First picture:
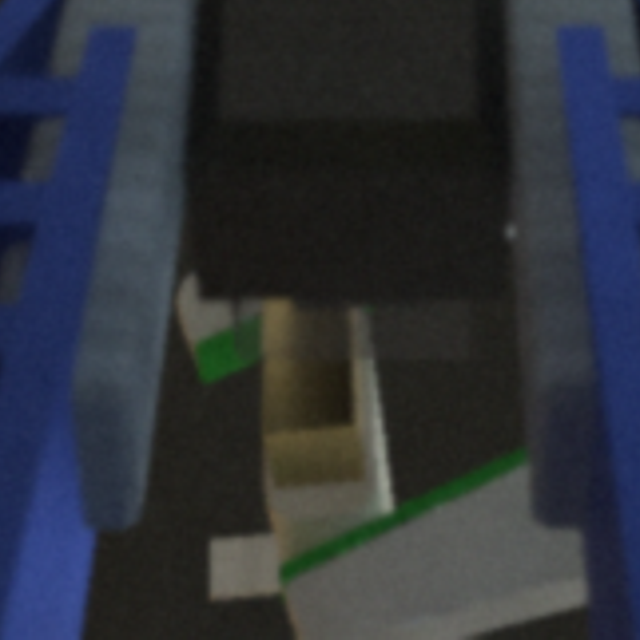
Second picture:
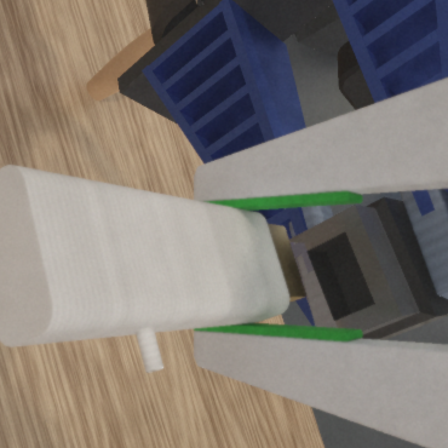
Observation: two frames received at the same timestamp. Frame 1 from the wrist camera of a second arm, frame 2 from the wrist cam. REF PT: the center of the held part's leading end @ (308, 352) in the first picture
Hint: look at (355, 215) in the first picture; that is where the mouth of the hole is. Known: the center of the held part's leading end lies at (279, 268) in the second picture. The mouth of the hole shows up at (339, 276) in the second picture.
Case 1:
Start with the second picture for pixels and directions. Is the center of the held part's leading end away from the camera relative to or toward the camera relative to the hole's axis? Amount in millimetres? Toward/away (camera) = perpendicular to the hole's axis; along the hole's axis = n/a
Away, 4.0 mm

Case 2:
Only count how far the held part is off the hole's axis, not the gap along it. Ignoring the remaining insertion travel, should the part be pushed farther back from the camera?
No.

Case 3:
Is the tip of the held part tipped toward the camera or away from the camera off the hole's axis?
Away

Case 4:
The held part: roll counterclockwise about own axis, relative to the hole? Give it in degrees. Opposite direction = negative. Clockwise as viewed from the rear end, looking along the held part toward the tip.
-4

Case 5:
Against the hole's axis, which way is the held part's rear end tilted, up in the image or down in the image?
Up

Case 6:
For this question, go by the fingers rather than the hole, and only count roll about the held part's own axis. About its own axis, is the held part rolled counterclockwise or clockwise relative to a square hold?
Counterclockwise
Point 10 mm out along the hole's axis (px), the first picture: (357, 295)
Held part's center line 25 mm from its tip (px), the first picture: (338, 519)
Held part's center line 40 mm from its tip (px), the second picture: (74, 258)
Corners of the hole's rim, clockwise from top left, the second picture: (306, 251), (345, 231), (375, 304), (334, 321)
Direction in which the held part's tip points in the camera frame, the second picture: [0.55, 0.02, 0.83]
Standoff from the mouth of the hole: 11.6 mm
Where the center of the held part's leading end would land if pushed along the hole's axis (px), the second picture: (316, 267)
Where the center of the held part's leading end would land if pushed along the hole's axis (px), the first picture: (303, 260)

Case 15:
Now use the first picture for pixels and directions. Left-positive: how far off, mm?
3.3 mm

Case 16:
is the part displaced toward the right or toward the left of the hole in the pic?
toward the left
